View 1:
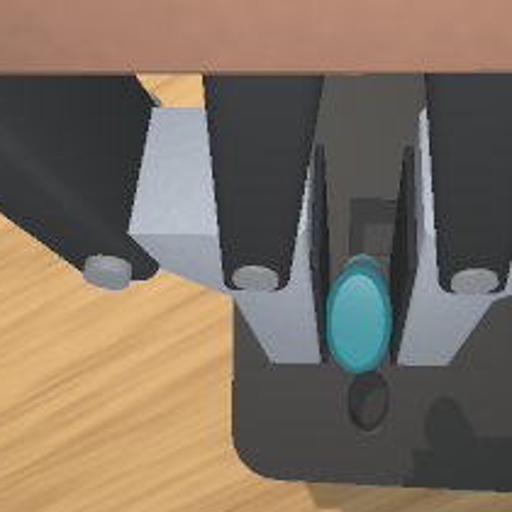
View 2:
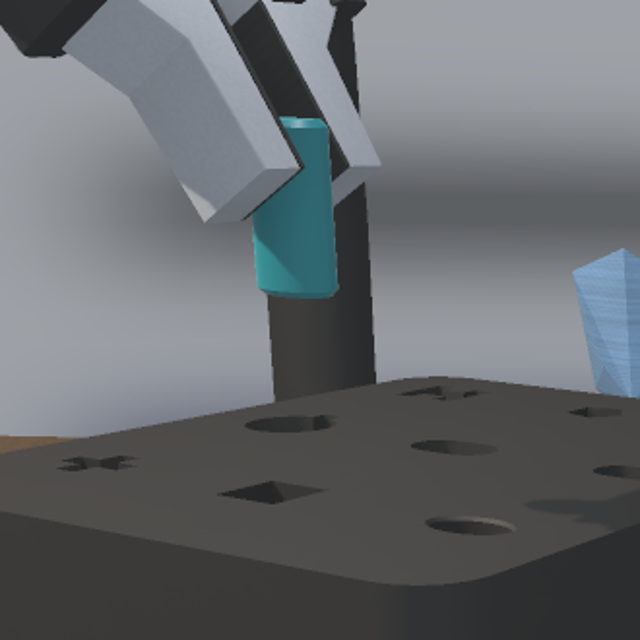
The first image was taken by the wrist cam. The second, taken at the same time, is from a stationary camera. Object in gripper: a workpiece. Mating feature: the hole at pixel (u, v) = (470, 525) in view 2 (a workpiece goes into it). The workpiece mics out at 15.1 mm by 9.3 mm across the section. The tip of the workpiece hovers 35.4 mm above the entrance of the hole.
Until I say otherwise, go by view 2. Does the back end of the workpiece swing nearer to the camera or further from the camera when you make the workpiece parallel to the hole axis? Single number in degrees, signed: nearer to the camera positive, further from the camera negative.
-2

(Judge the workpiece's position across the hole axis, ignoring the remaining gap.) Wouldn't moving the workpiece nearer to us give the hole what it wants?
Yes

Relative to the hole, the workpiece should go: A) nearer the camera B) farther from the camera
A
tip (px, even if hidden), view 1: (362, 294)
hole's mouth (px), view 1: (368, 402)
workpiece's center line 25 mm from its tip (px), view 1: (358, 318)
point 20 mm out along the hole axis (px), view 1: (371, 430)
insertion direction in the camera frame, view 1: [0.04, -0.16, 0.99]
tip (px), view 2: (297, 294)
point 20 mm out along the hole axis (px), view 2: (466, 403)
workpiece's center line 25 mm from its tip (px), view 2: (287, 136)
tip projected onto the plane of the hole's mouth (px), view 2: (309, 505)
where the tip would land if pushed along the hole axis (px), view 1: (359, 277)
